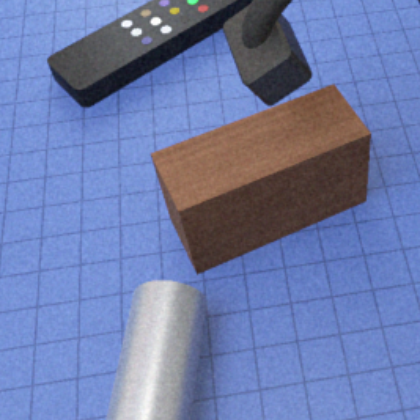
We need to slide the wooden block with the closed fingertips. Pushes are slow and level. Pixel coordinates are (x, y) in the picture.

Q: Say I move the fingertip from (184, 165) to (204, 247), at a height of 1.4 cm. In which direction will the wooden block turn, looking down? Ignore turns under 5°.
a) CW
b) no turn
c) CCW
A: c
